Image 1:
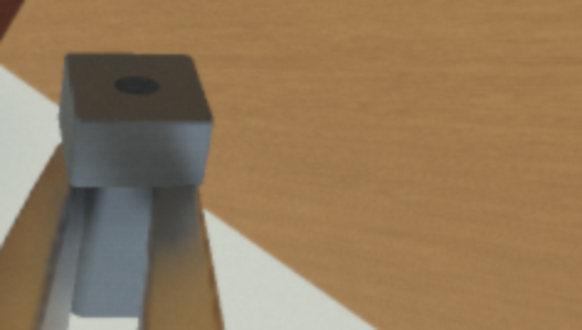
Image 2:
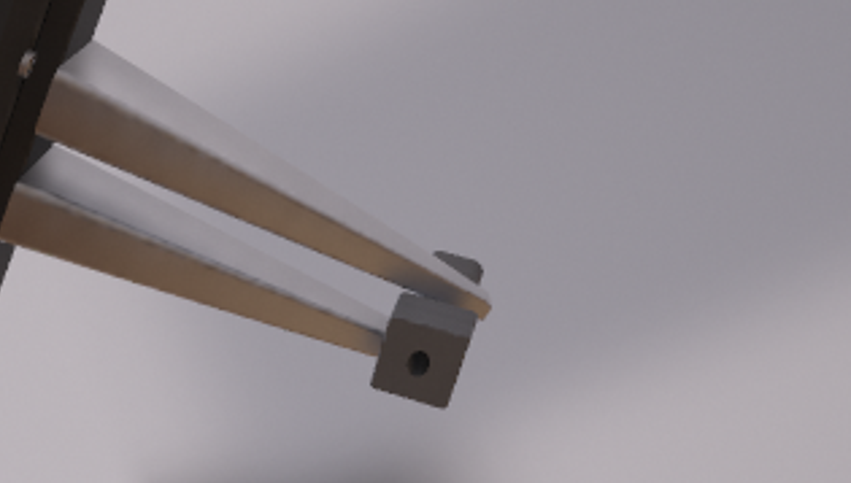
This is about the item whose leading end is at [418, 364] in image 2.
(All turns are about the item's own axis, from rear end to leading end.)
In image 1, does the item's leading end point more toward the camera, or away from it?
Toward

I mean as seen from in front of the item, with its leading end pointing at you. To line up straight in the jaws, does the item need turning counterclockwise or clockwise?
Clockwise
